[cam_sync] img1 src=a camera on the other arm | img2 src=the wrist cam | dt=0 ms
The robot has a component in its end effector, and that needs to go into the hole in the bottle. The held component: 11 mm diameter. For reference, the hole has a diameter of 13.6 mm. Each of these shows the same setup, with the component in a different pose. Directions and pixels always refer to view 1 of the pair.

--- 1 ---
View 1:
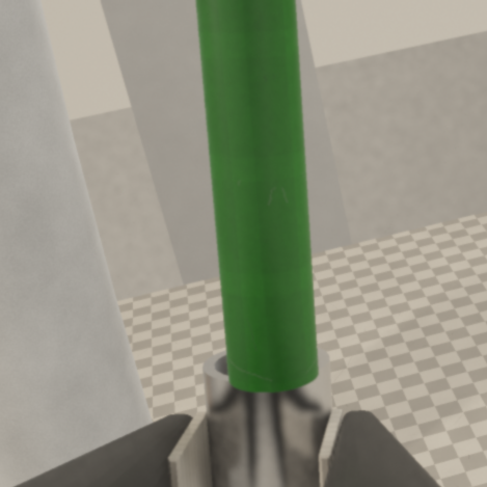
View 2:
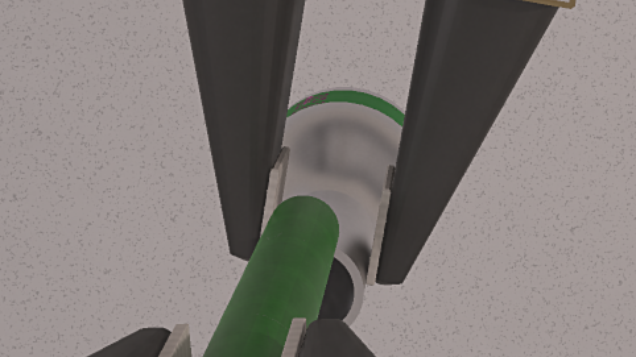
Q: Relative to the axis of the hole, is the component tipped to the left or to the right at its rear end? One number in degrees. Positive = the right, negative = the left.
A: 0
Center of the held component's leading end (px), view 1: (274, 375)

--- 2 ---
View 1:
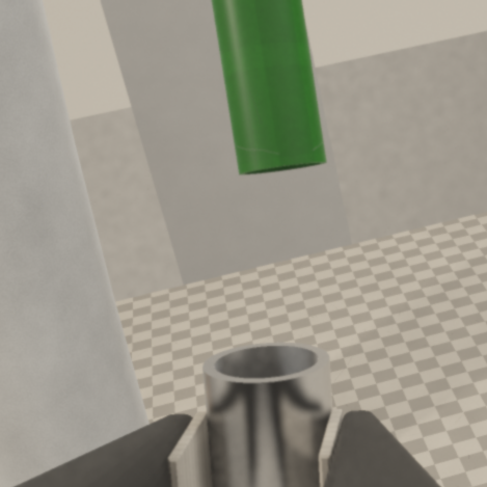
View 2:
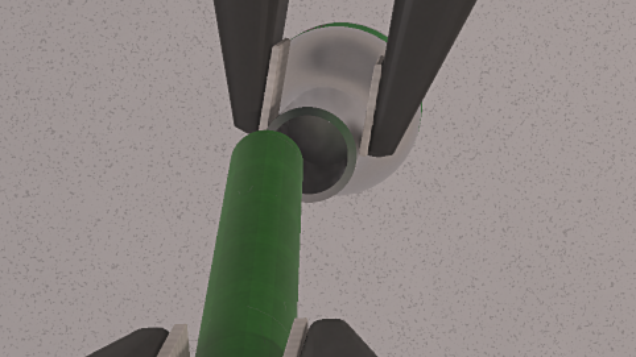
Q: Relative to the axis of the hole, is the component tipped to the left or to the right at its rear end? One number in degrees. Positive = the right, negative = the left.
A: -5
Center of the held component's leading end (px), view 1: (283, 168)

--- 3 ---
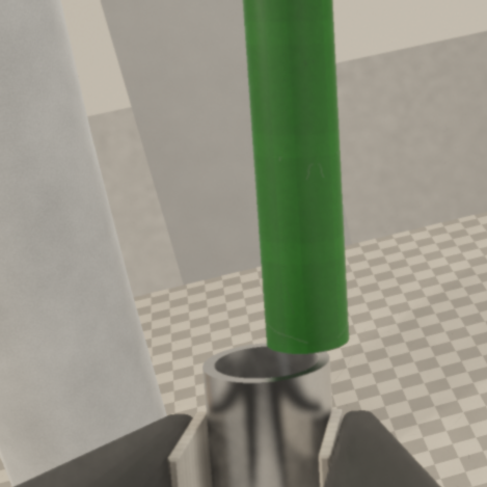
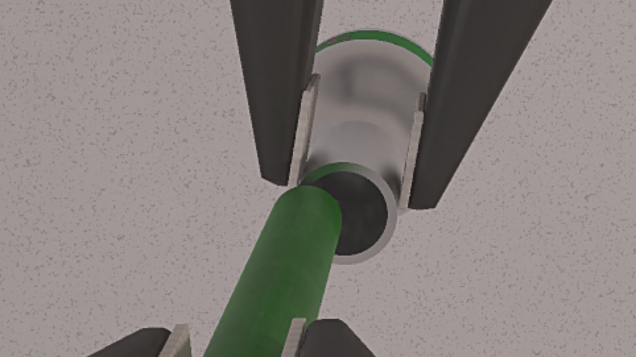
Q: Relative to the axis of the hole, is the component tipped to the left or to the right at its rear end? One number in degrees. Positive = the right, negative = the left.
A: 0
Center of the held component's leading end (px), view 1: (308, 340)

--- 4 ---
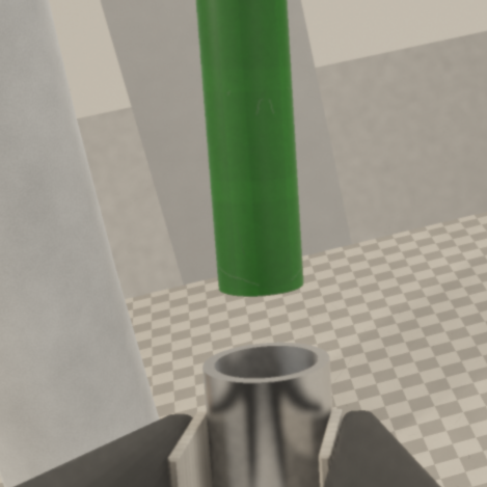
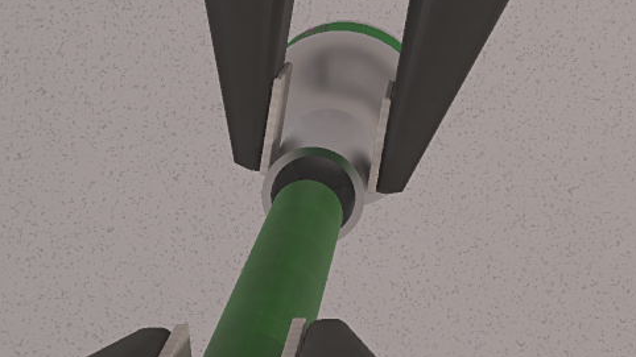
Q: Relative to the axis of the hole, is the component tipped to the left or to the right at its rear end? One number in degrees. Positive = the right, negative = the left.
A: 0
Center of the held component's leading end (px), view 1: (261, 285)

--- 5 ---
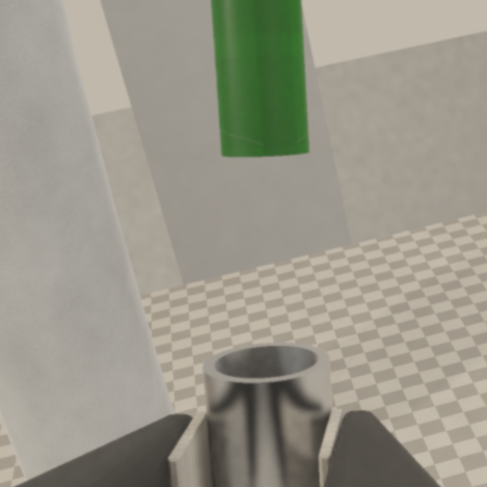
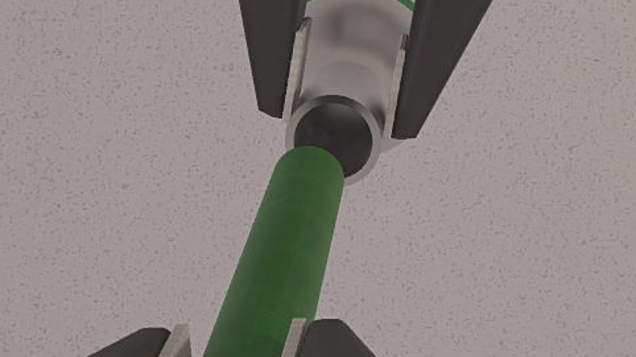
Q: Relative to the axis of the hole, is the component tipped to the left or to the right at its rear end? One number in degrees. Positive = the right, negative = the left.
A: 0
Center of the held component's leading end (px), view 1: (265, 153)
